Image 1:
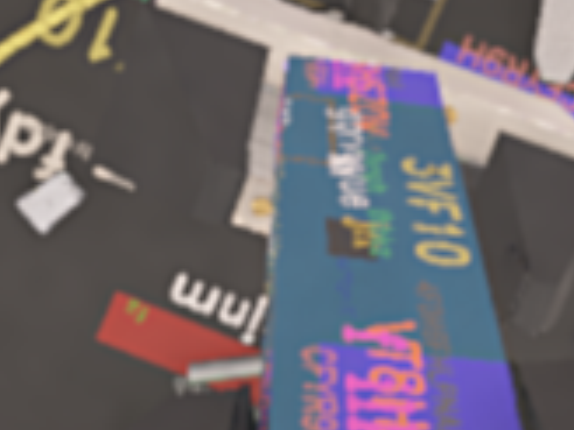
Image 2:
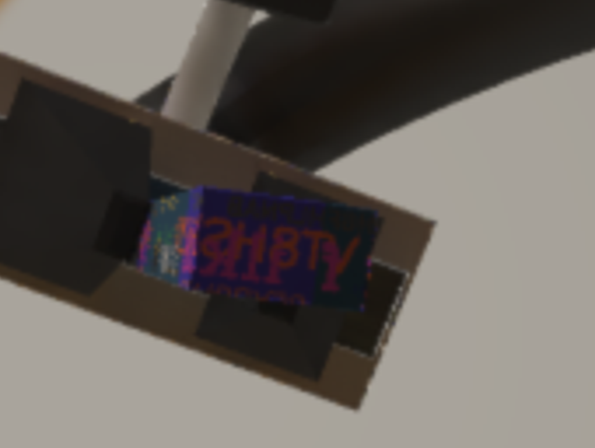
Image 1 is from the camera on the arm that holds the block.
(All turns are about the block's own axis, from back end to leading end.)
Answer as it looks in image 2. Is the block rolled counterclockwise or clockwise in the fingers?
counterclockwise
